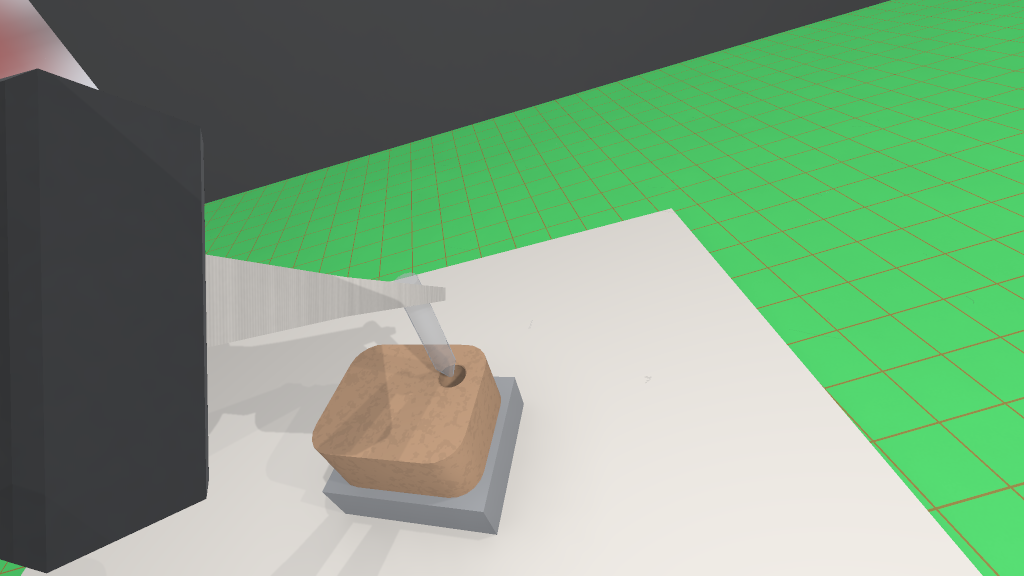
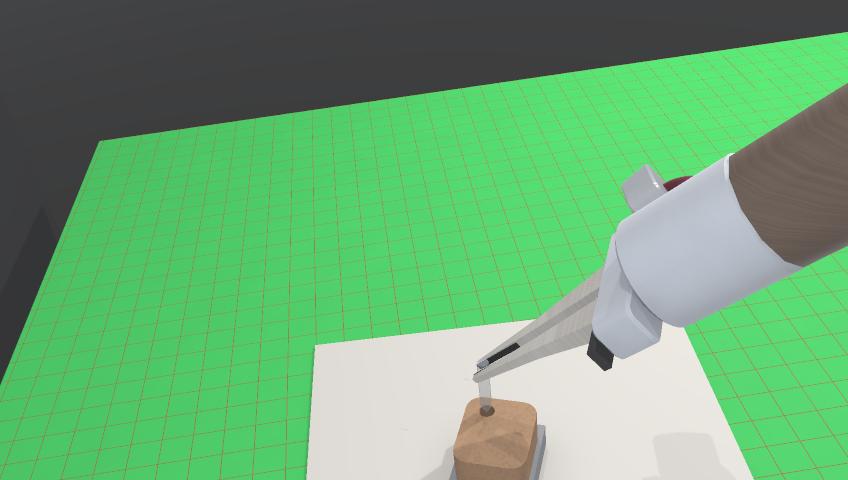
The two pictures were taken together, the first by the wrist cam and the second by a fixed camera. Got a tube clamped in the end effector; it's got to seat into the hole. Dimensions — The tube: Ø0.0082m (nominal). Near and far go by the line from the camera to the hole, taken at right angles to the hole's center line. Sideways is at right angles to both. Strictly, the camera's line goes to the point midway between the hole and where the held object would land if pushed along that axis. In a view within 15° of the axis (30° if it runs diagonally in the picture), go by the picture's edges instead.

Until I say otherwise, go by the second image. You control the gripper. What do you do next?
It's lined up and straight, so guide it straight in.
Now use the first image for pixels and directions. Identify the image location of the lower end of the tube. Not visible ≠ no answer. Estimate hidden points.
(450, 374)
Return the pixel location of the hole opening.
(451, 375)
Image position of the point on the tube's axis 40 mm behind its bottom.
(413, 298)
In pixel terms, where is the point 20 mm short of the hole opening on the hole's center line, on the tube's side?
(434, 340)
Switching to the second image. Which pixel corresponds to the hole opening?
(486, 410)
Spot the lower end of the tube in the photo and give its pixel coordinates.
(486, 410)
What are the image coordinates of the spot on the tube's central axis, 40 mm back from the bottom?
(483, 370)
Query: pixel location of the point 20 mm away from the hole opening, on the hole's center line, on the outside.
(485, 390)
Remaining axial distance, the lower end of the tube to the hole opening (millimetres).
0 mm
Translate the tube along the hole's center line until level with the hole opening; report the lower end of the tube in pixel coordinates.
(486, 411)
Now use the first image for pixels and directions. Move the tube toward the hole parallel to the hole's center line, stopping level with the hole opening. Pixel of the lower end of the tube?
(451, 375)
